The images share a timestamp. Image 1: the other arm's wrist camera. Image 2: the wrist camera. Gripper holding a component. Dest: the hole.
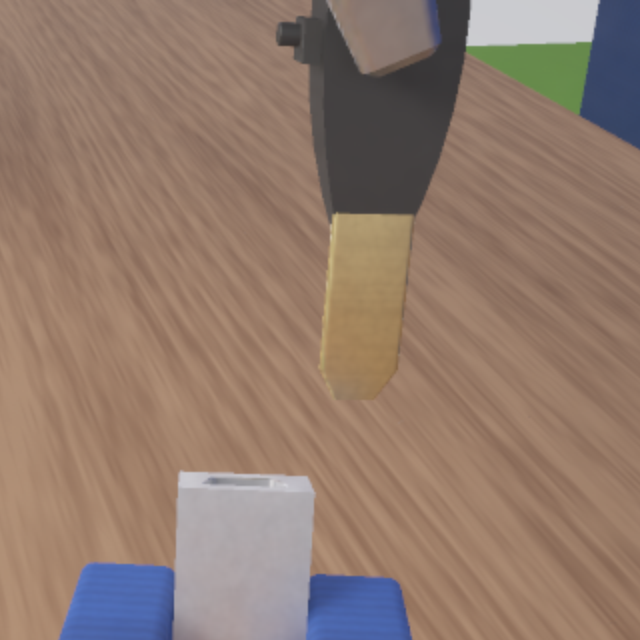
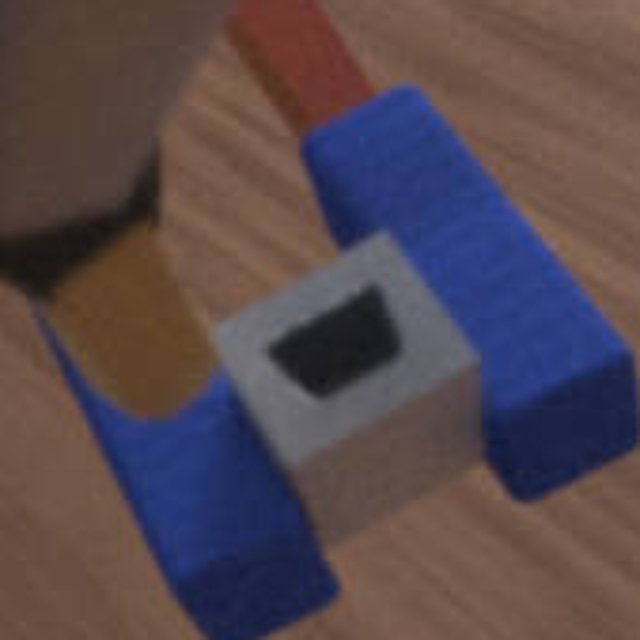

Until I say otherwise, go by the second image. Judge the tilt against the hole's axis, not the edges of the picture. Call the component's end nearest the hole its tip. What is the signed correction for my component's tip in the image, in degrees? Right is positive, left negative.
-3°
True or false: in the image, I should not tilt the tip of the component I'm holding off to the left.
False
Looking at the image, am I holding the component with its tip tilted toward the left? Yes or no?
No
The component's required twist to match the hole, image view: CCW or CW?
CW
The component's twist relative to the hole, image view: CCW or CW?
CCW
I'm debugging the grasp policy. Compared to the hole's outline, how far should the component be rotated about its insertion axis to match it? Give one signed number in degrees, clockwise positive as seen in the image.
9°
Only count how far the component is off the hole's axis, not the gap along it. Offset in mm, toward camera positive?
1.9 mm
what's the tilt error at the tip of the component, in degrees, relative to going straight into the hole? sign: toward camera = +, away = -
+13°
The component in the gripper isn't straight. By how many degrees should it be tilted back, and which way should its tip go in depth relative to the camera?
13°, tip away from the camera
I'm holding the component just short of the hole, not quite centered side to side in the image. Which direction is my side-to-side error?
Leftward.
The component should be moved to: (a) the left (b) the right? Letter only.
b
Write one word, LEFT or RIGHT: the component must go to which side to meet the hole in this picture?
RIGHT
